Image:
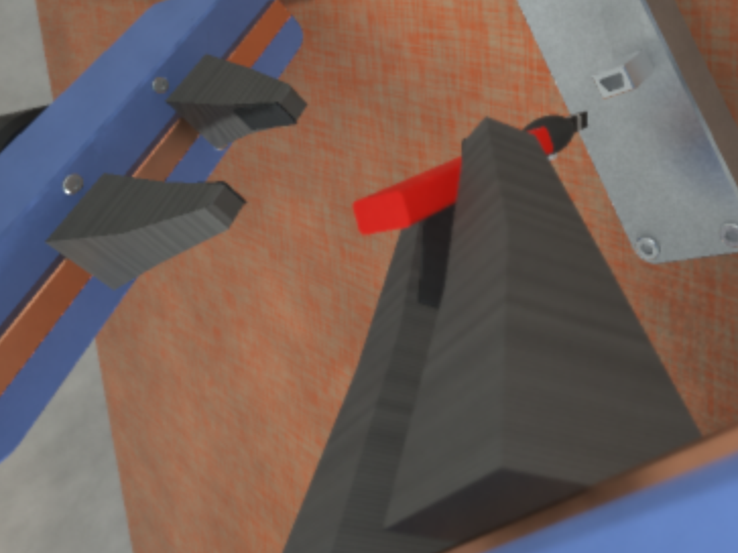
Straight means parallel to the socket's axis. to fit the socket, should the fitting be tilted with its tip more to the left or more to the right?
left
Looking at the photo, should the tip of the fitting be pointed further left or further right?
It should be pointed further left.
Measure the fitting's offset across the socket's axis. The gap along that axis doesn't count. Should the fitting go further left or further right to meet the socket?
left
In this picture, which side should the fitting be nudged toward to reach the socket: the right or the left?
It should be nudged toward the left.
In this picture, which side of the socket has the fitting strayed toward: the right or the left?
It has strayed toward the right.
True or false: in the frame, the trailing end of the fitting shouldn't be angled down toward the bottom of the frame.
False
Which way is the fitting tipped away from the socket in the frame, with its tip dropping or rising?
dropping
